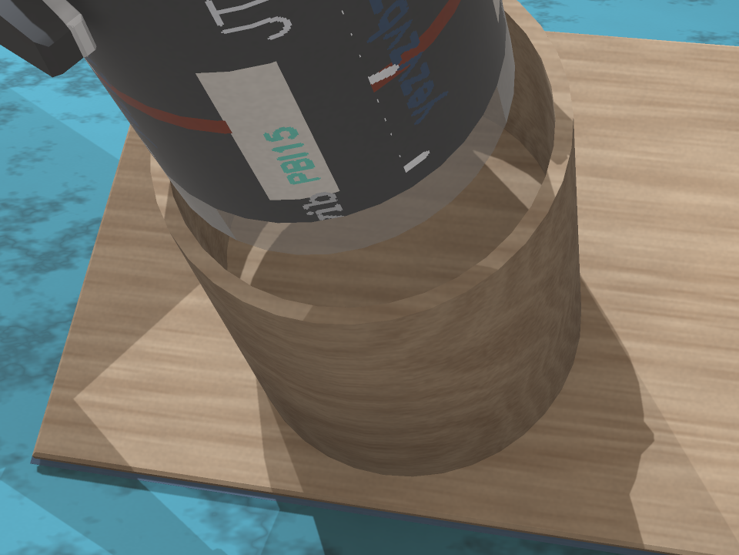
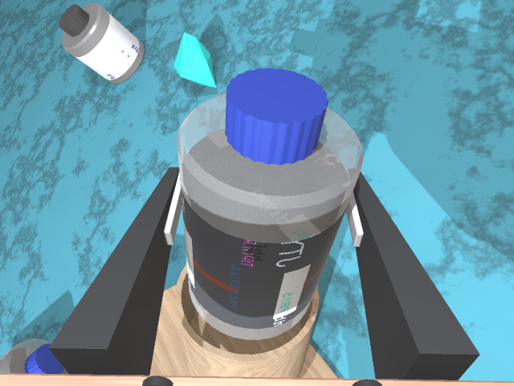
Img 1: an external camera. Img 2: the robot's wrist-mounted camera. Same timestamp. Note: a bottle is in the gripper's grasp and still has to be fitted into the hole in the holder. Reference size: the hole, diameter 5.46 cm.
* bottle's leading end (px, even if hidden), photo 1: [334, 96]
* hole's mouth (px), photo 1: [357, 127]
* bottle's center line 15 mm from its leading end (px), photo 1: [306, 33]
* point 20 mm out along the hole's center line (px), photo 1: [333, 46]
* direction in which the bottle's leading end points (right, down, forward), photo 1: [0.21, 0.42, 0.88]
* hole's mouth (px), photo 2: [247, 289]
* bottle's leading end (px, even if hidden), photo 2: [250, 281]
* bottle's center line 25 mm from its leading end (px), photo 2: [256, 244]
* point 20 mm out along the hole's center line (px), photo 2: [248, 260]
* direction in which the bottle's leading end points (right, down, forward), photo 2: [-0.09, 0.69, 0.72]
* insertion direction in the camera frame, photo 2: [-0.04, 0.73, 0.68]
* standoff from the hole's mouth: 8.0 mm
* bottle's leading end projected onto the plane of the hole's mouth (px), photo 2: [250, 292]
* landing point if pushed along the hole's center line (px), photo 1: [344, 127]
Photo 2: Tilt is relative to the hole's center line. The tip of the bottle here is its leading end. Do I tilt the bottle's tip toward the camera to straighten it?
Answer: Yes.
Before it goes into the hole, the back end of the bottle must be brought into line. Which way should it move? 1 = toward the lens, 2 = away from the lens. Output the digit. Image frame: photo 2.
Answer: 2
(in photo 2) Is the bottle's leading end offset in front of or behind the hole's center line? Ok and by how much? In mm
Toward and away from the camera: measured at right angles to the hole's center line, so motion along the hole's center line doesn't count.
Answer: 1.4 mm in front
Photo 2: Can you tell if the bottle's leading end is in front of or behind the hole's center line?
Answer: in front
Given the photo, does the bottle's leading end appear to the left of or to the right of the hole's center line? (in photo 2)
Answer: right
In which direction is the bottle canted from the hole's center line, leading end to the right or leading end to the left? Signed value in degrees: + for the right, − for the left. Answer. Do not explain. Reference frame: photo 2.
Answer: -3
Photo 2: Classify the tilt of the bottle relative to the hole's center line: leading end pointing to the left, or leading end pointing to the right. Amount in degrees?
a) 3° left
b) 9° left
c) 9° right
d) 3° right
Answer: a
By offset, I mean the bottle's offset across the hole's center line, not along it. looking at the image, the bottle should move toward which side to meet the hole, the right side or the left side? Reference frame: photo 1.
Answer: the right side
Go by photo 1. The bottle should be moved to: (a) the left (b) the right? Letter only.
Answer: b
